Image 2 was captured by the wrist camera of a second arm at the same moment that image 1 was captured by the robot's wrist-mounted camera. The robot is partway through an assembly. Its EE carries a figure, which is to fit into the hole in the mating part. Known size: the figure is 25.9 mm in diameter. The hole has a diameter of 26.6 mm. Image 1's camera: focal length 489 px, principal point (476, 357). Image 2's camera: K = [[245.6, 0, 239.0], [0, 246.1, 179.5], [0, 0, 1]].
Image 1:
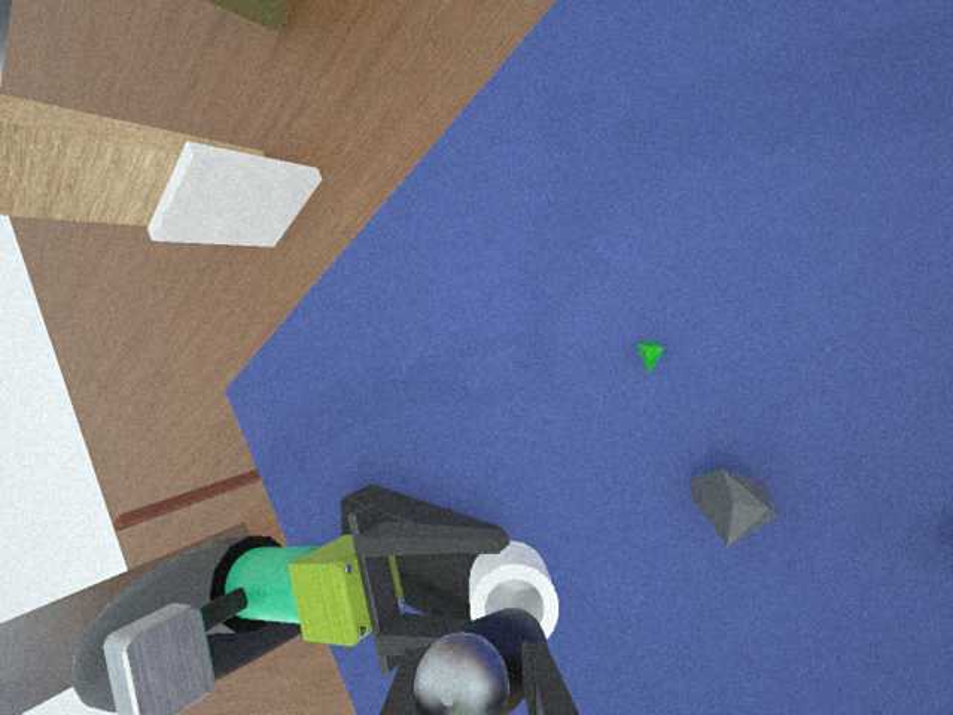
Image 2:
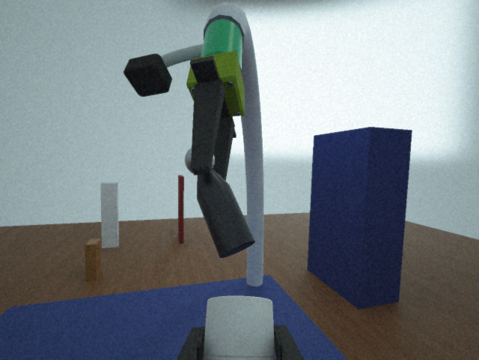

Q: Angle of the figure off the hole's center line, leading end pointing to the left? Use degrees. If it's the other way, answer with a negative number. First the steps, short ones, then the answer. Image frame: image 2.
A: Leading end at (237, 250)
50 mm back along its center line: (210, 186)
If it were straight, that would be at (239, 186)
The difference has a component of 27.7 px to the left
At about 1.32 px/mm, that's 27.7 / 1.32 = 21.0 mm
Its rear end leans asin(21.0 / 50) = 25° that way, so its leading end points to the right
=> -25

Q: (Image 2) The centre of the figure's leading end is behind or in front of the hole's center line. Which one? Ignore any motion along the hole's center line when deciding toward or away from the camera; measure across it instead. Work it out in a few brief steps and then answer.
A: Image 2: leading end at (237, 250), hole at (239, 301)
Image 1: leading end at (513, 645), hole at (514, 609)
Let g be the gap along the axis, d the offset away from image 2's camera, and s the offset to the right in image 2
s ≈ -1.9 mm
In image 2 it looks 30.4 mm out along the axis: 0.99 g - 0.13 d = 30.4
In image 1 it looks -3.0 mm across the axis (right is positive): 1.0 d + 0.04 s = -3.0
Solving: g = 30.3 mm, d = -2.9 mm
=> in front

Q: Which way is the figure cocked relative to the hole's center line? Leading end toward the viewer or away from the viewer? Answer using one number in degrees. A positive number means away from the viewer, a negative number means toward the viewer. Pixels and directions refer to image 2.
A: +10
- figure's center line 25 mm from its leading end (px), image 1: (500, 655)
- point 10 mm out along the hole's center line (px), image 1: (516, 620)
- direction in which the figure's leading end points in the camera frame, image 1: [0.24, 0.39, 0.89]
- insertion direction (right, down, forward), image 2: [-0.02, 0.83, -0.56]
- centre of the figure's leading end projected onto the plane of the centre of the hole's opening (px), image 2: (236, 300)
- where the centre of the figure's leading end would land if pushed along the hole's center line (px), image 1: (507, 606)
